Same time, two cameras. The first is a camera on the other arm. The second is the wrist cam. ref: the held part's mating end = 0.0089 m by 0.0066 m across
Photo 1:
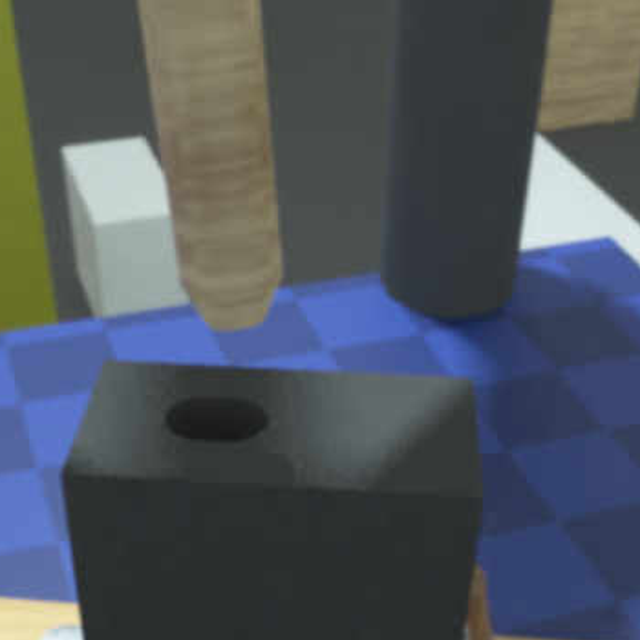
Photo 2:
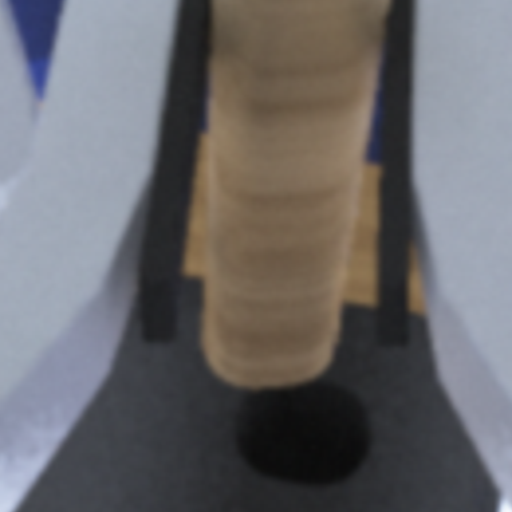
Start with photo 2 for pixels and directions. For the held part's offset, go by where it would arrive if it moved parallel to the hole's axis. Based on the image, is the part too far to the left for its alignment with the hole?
Yes
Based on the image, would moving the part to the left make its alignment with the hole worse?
Yes
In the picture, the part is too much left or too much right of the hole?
Too much left
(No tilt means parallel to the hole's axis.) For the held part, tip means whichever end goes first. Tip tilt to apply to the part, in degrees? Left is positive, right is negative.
-5°
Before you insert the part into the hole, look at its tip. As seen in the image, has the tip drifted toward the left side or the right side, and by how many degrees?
The left side, 5 degrees
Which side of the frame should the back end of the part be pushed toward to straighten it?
Left
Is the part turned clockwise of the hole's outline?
No.
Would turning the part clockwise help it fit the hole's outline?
Yes.
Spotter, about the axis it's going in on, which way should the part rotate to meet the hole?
Clockwise
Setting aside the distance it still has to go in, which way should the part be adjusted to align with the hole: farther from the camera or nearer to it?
Nearer
